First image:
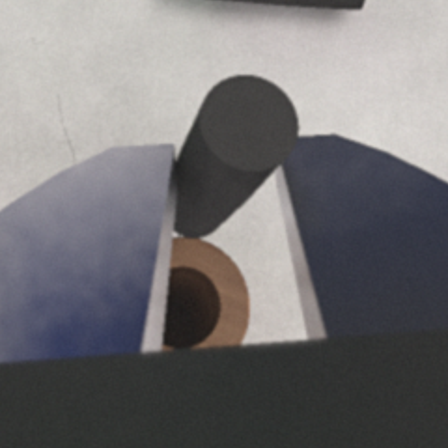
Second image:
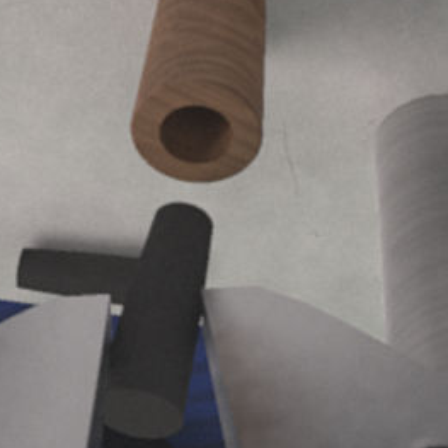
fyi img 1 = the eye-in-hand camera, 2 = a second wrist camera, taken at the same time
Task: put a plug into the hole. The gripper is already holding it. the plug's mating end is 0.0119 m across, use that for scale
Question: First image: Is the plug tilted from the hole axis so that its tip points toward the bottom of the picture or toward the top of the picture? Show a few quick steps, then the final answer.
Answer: Tip at (193, 206)
30 mm back along its center line: (239, 137)
If it were straight, that would be at (219, 150)
The difference has a component of 14.1 px toward the top of the picture
At about 7.61 px/mm, that's 14.1 / 7.61 = 1.9 mm
Its rear end leans asin(1.9 / 30) = 4° that way, so its tip points toward the bottom of the picture
Answer: Down
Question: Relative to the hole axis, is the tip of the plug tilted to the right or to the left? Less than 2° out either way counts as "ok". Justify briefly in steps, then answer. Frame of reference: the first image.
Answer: Tip at (193, 206)
30 mm back along its center line: (239, 137)
If it were straight, that would be at (219, 150)
The difference has a component of 19.6 px to the right
At about 7.8 px/mm, that's 19.6 / 7.8 = 2.5 mm
Its rear end leans asin(2.5 / 30) = 5° that way, so its tip points to the left
Answer: Left
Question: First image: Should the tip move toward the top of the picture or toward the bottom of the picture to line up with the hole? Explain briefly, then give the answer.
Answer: Tip at (193, 206), hole at (181, 307)
Gap along the axis ≈ 6.1 mm
Pushed straight in, it lands at (189, 215)
Its miss has a component of 92.2 px toward the top of the picture
Scale that way ≈ 6.51 px/mm
Offset = 92.2 / 6.51 = 14.2 mm
Answer: Down
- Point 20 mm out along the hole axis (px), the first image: (195, 286)
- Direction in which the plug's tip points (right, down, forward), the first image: [-0.27, 0.48, 0.83]
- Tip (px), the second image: (183, 223)
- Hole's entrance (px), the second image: (196, 135)
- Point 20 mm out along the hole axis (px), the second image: (185, 221)
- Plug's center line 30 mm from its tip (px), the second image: (146, 378)
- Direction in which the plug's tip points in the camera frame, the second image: [0.16, -0.68, 0.72]
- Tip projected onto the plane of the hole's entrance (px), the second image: (186, 198)
